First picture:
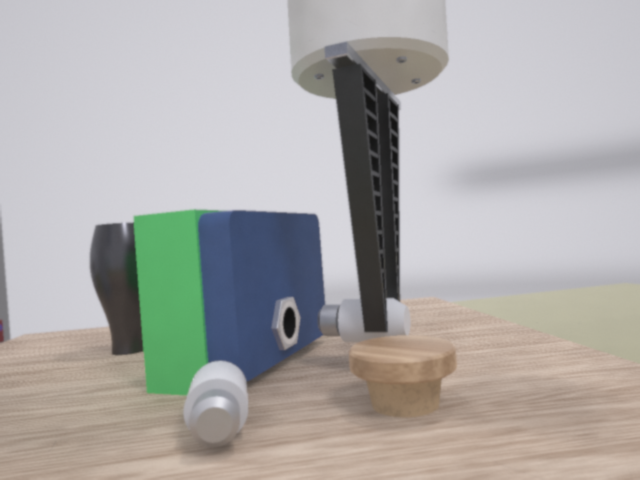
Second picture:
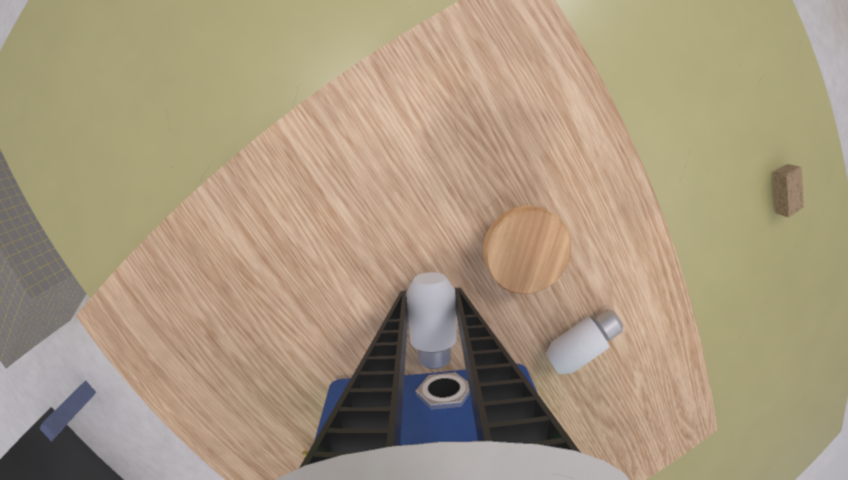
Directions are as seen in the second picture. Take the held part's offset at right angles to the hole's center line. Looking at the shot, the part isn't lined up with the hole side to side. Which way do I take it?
Right
